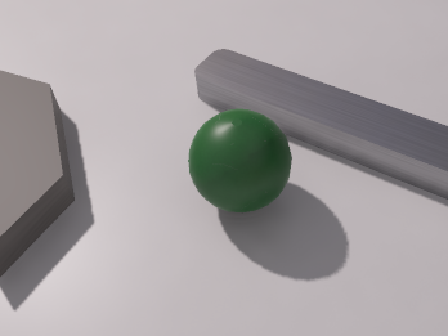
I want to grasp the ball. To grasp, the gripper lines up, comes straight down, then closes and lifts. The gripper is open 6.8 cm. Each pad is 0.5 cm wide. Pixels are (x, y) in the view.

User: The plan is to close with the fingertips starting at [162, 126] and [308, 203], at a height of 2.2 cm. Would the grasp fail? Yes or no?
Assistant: No
